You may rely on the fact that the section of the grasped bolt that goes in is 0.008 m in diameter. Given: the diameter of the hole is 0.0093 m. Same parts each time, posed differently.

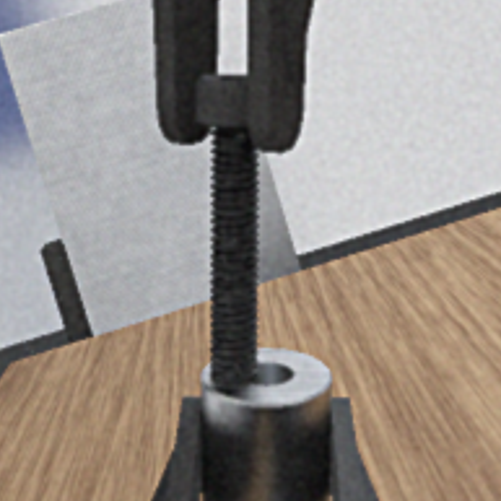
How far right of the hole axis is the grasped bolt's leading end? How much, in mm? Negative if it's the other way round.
-5.3
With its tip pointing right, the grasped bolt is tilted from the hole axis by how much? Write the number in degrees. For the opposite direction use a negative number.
0
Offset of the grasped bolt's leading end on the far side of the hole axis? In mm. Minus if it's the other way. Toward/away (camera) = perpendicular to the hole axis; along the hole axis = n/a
-2.8
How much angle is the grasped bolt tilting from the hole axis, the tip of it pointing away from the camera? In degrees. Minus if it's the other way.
0
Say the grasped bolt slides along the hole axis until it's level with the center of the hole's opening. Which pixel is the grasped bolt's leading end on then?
(233, 381)
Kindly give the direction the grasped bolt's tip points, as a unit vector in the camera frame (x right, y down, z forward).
[-0.01, 0.99, 0.10]

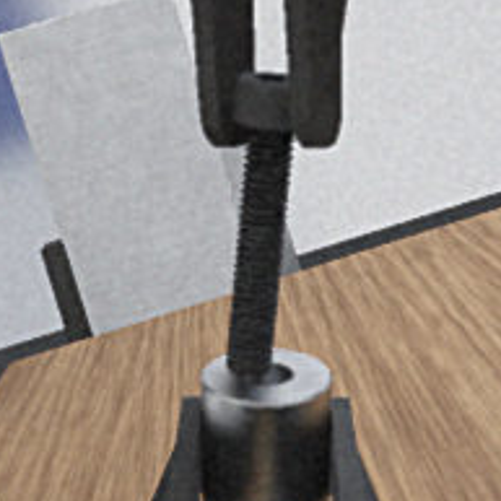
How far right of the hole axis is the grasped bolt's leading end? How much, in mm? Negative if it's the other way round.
-3.0
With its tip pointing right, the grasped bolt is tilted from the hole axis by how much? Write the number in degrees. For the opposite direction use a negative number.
-5
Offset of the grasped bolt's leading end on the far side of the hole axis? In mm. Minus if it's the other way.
1.3
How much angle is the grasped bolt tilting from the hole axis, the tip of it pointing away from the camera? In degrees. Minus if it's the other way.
5
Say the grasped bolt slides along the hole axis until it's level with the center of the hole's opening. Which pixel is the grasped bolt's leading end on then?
(248, 370)
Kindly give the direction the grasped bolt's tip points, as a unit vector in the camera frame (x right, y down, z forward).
[-0.09, 0.98, 0.19]

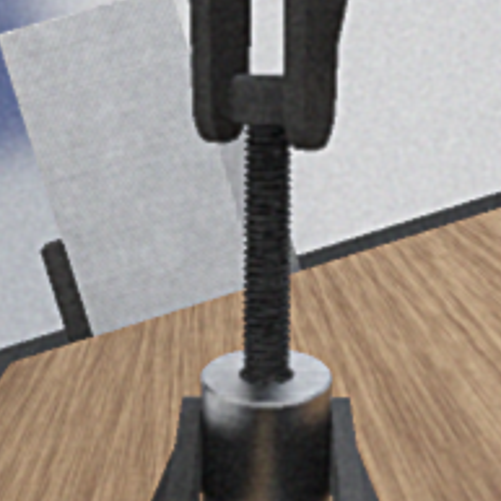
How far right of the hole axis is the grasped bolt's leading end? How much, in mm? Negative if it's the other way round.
0.0
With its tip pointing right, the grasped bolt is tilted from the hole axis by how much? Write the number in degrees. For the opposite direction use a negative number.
0
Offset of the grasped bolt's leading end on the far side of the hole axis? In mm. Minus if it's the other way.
0.0
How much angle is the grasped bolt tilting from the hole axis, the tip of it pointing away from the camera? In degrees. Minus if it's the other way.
0
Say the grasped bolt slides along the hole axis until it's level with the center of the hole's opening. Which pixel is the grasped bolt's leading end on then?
(266, 373)
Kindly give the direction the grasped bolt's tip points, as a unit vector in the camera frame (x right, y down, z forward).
[-0.01, 0.99, 0.10]

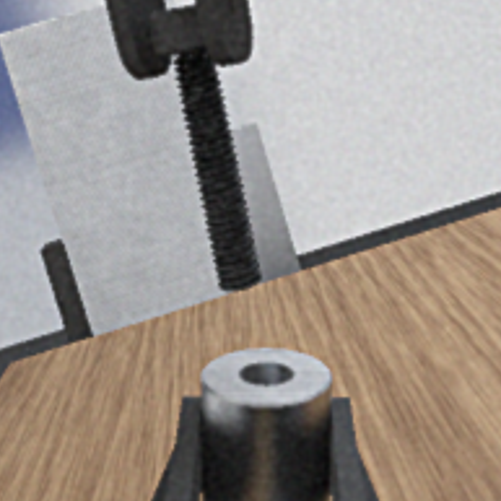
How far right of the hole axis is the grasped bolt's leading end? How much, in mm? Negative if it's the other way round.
-4.4
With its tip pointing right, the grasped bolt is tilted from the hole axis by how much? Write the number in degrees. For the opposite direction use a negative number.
12
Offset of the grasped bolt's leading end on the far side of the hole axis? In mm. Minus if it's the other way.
9.7
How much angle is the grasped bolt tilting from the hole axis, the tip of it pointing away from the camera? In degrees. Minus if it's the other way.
1
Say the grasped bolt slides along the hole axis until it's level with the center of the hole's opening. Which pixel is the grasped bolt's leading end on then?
(240, 350)
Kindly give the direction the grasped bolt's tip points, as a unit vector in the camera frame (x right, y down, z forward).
[0.19, 0.97, 0.12]

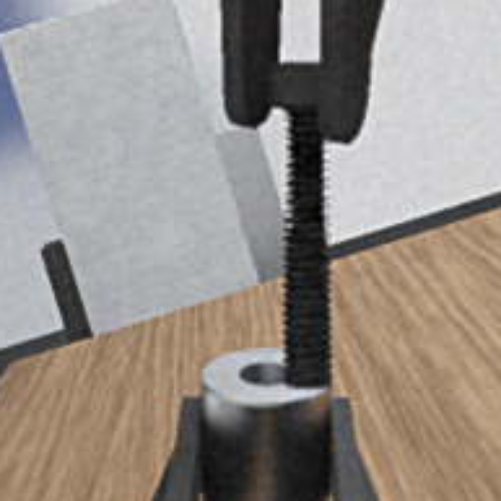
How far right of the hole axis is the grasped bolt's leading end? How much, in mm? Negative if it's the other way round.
6.6
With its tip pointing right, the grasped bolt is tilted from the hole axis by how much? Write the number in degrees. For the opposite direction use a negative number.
1
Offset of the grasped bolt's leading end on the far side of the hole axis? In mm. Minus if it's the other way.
-11.0
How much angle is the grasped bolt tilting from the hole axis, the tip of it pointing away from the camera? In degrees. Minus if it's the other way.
-12
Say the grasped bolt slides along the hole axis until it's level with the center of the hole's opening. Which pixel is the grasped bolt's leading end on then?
(307, 405)
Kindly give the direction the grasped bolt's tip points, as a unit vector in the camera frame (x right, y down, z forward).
[0.00, 1.00, -0.10]

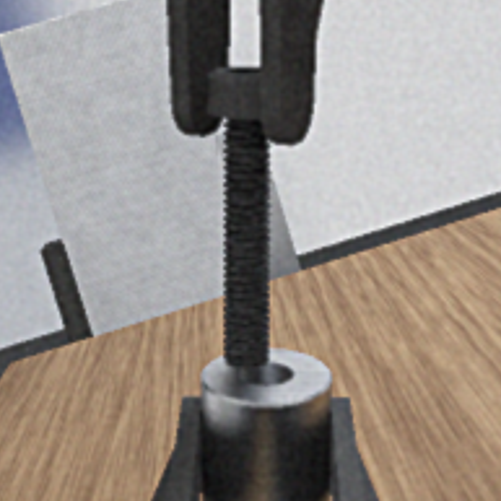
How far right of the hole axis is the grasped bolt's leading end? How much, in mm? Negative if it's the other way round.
-3.3
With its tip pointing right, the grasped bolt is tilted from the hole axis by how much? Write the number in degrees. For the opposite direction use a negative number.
0
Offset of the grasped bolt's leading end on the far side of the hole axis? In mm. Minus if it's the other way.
2.6
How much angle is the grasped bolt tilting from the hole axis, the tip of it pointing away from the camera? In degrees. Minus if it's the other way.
2
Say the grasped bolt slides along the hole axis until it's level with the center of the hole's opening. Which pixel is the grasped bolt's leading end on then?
(246, 367)
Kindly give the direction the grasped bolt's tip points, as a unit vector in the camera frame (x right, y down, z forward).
[-0.01, 0.99, 0.15]
